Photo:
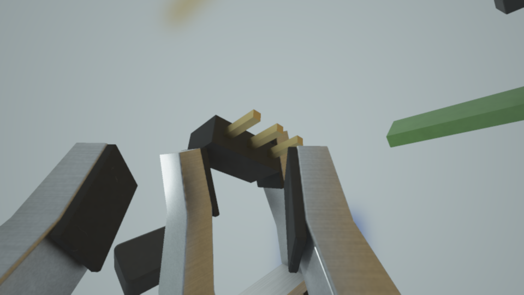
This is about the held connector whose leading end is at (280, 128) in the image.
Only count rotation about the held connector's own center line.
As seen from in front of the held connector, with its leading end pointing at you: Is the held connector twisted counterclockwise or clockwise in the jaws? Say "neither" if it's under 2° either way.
Clockwise

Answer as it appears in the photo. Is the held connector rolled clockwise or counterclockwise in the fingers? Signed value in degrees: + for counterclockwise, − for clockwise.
-31

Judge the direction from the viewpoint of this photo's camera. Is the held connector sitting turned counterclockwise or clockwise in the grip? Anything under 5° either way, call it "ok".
Clockwise

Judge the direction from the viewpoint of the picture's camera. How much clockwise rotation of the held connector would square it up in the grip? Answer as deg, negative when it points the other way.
-31
